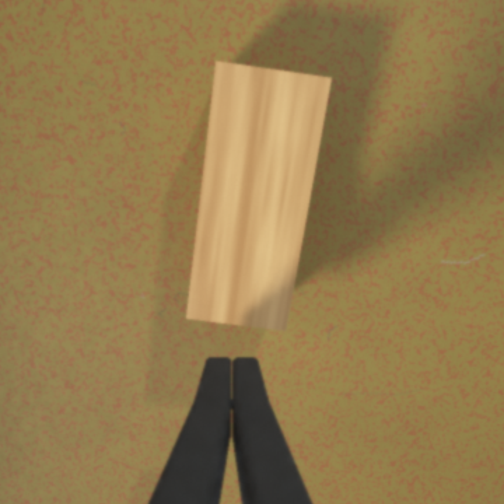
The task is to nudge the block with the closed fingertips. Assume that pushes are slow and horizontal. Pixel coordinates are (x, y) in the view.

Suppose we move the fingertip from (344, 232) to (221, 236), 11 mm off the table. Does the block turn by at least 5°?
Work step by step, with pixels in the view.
In the view, it goes mostly left.
The center of mass is at (252, 201).
The push's line passes below the center of mass.
Pushing left, below the center of mass, turns it clockwise.
Answer: Yes
